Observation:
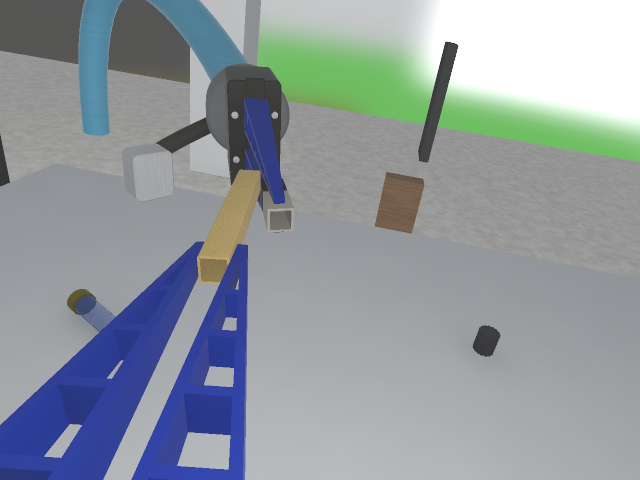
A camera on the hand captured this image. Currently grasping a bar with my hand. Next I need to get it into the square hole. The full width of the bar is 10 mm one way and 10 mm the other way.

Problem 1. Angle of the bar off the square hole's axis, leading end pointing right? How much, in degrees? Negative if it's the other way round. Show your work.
Leading end at (249, 180)
50 mm back along its center line: (230, 229)
If it were straight, that would be at (261, 233)
The difference has a component of 28.7 px left
At about 2.73 px/mm, that's 28.7 / 2.73 = 10.5 mm
Its back end leans asin(10.5 / 50) = 12° that way, so its leading end points right
So: 12
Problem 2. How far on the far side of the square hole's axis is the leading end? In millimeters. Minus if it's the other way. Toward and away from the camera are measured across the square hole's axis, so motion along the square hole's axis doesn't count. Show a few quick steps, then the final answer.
Leading end at (249, 180), square hole at (280, 220)
Gap along the axis ≈ 1.4 mm
Pushed straight in, it lands at (249, 179)
Its miss has a component of 47.7 px to the near side
Scale that way ≈ 1.85 px/mm
Offset = 47.7 / 1.85 = 25.8 mm
So: -25.8
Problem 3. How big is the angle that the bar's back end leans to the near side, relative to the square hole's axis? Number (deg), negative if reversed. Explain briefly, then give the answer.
Leading end at (249, 180)
50 mm back along its center line: (230, 229)
If it were straight, that would be at (261, 233)
The difference has a component of 9.9 px to the near side
At about 2.36 px/mm, that's 9.9 / 2.36 = 4.2 mm
Its back end leans asin(4.2 / 50) = 5° that way, so its leading end points to the far side
So: 5
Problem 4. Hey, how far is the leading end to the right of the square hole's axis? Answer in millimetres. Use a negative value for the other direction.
-9.4
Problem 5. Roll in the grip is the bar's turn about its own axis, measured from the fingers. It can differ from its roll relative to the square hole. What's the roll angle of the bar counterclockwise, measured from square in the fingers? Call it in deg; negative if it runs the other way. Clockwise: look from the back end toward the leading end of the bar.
0
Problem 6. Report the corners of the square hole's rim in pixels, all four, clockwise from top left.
(270, 211), (291, 210), (290, 229), (269, 230)
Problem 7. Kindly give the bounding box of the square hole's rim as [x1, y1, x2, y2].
[269, 210, 291, 230]
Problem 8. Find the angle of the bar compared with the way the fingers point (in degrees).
2
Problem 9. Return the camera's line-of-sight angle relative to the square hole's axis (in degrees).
29
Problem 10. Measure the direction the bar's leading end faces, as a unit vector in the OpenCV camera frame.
[0.01, -0.48, 0.88]
